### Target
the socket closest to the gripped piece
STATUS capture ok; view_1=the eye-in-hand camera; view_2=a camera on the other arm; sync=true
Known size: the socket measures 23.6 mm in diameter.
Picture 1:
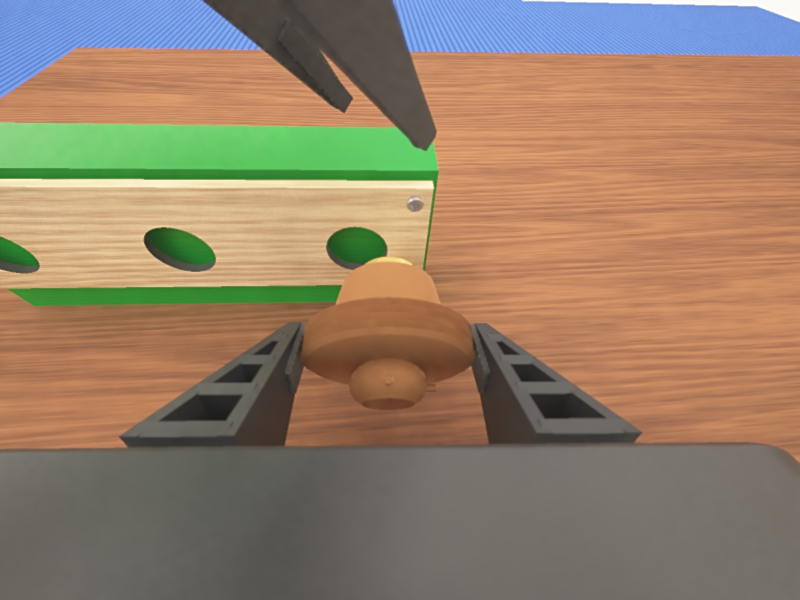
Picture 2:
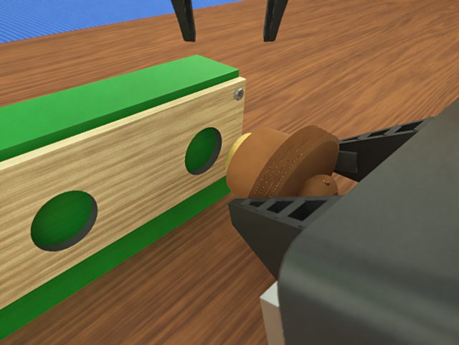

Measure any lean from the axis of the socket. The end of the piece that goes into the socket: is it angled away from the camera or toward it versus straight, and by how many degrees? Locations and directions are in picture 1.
Toward the camera, 6°
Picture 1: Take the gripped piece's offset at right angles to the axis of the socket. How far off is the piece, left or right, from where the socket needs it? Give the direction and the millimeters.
11.9 mm right
